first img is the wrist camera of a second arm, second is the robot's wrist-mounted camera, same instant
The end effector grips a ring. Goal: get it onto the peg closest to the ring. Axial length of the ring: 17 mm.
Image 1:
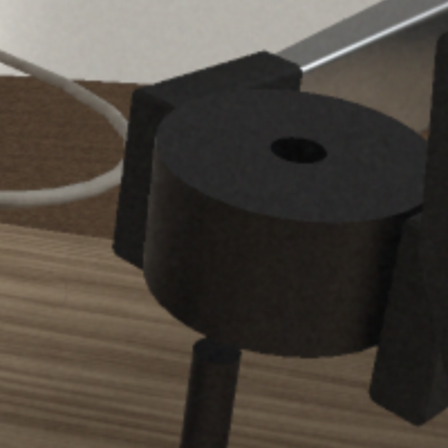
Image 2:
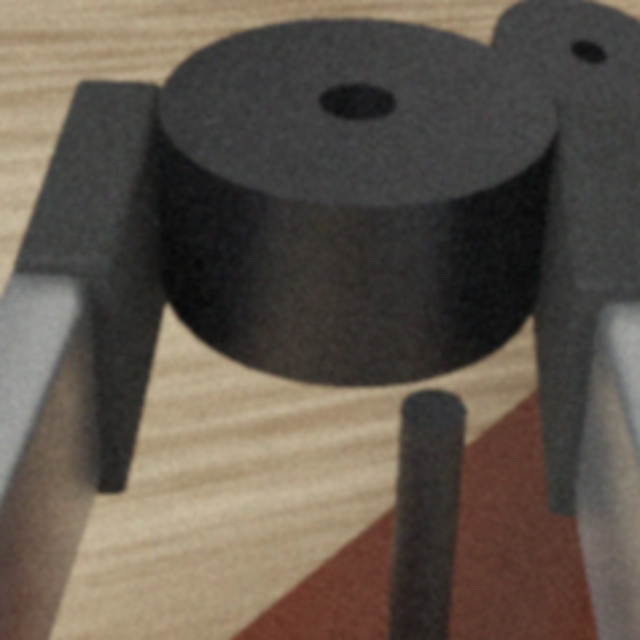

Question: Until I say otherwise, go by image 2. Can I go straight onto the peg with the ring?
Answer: Not yet. Shift the ring 8.2 mm right. Then slide it straight on.
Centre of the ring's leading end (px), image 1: (280, 278)
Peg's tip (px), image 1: (217, 350)
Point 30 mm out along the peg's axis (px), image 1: (247, 137)
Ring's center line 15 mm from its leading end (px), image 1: (296, 167)
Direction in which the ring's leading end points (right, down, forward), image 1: [-0.10, 0.92, 0.39]
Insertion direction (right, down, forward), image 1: [-0.12, 0.92, 0.37]
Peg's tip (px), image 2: (433, 409)
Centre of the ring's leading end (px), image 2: (350, 273)
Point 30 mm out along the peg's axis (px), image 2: (453, 131)
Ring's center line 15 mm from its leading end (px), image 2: (356, 126)
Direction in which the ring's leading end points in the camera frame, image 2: [-0.05, 0.89, 0.46]
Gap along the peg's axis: 14.6 mm
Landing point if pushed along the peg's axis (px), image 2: (345, 402)
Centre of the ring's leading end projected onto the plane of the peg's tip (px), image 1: (264, 380)
